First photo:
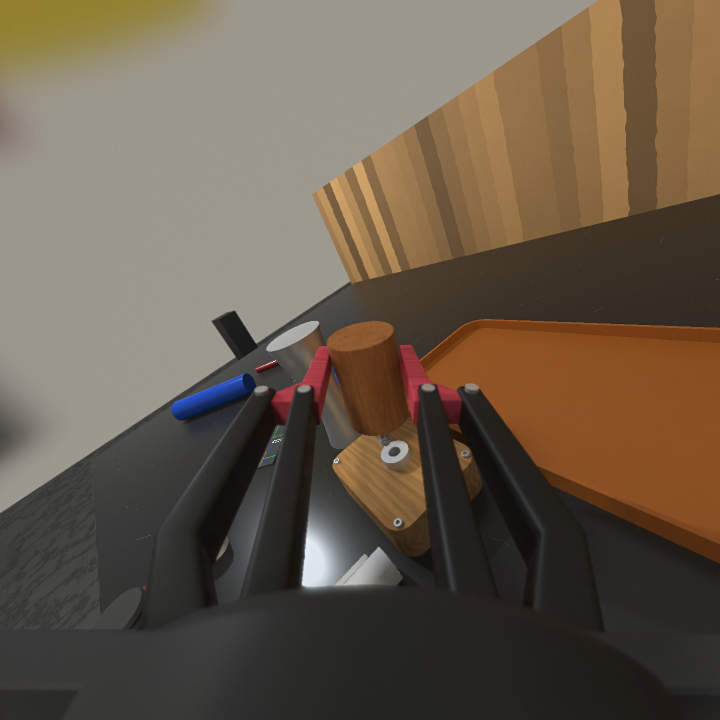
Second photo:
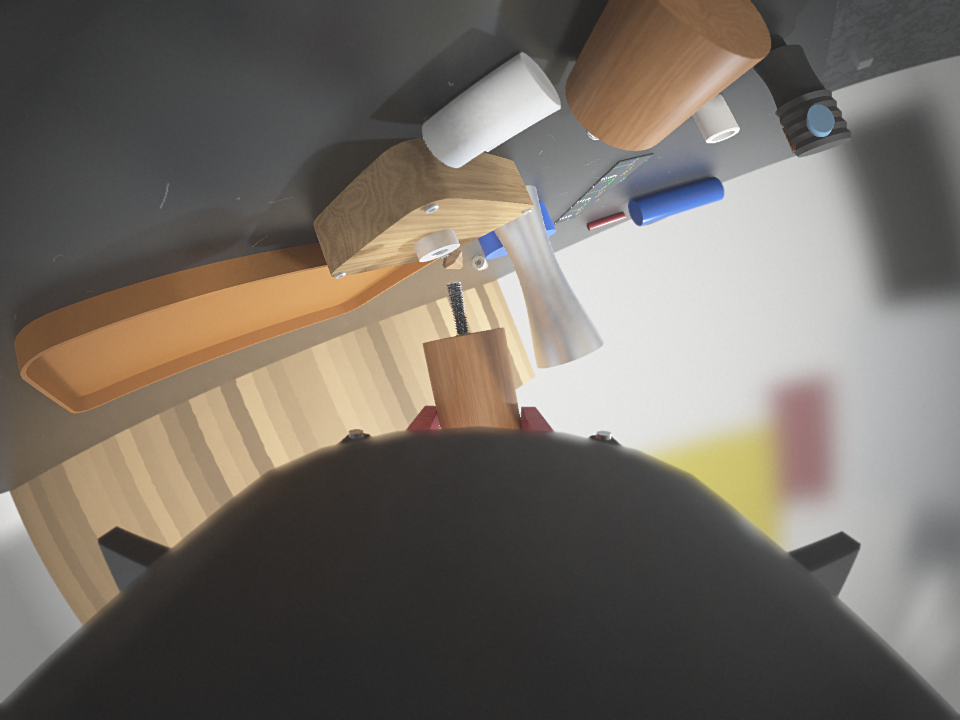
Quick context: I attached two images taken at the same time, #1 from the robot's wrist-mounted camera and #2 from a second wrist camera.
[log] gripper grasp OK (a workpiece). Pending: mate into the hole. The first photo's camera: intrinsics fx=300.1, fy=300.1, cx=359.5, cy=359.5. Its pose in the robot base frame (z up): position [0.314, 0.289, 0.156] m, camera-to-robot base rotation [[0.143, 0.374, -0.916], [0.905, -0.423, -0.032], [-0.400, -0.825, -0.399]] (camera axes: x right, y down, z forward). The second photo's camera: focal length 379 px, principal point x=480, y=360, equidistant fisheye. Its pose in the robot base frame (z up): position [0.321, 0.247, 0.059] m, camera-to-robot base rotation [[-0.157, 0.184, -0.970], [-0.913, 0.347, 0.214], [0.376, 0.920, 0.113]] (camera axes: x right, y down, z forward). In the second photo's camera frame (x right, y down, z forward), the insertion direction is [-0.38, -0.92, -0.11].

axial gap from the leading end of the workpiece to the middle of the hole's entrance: 14.4 mm
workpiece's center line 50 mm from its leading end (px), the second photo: x=477, y=409

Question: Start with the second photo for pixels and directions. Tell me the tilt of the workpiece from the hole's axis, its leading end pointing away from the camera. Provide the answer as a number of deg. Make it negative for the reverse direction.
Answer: 1

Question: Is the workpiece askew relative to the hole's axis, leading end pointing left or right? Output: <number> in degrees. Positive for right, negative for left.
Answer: 11

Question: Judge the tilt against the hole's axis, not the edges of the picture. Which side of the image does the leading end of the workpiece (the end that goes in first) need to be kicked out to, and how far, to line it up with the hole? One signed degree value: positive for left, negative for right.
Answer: 11°
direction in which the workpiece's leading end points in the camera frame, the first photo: [0.21, 0.86, 0.45]
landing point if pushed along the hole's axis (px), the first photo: x=394, y=460
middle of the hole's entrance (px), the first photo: x=394, y=451
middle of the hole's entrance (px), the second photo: x=439, y=252
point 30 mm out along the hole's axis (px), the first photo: x=375, y=414

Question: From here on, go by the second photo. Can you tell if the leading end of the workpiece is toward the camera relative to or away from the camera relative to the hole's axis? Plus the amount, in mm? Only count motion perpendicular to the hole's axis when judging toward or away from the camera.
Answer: toward, 7.2 mm
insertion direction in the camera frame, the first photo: [0.40, 0.82, 0.40]
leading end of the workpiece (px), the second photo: x=453, y=283
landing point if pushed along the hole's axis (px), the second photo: x=439, y=249
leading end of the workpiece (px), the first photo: x=385, y=443
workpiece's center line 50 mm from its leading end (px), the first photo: x=367, y=367
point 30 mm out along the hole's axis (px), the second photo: x=467, y=320
